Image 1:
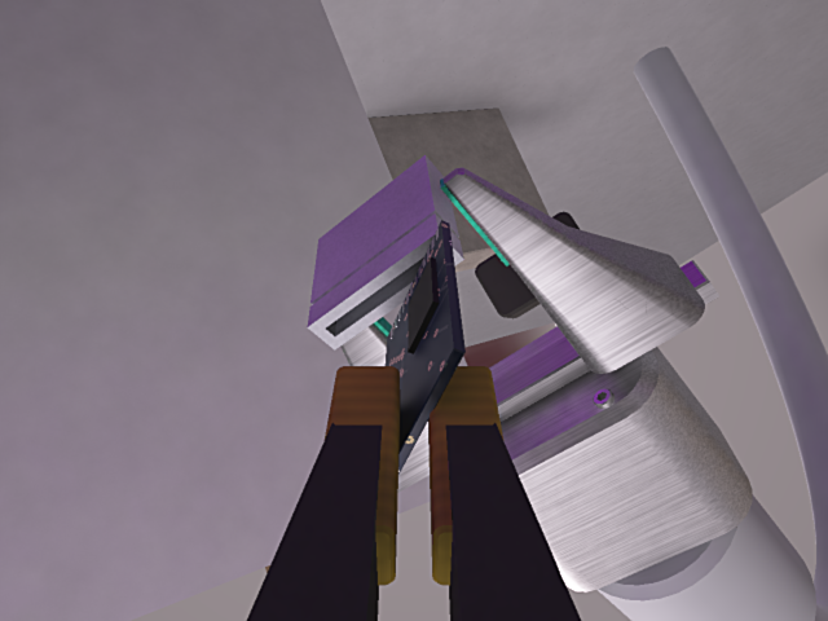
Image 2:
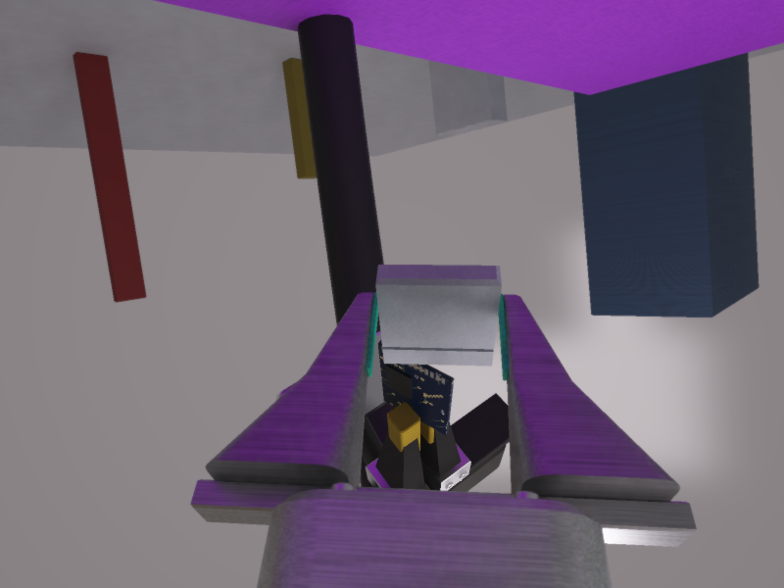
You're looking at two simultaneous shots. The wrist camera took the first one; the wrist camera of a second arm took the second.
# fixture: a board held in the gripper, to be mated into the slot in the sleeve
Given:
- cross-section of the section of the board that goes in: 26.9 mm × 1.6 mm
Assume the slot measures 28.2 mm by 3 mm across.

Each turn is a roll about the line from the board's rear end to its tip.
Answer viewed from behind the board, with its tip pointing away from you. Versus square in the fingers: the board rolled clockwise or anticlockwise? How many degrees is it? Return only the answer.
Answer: Clockwise, 22°
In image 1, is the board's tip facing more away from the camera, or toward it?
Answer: Away
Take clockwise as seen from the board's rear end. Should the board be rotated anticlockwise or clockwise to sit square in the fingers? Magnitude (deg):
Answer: Anticlockwise, 22°
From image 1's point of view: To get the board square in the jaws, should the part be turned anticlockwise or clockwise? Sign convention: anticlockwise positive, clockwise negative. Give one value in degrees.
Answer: 22
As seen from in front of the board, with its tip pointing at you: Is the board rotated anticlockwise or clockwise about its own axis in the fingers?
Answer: Anticlockwise
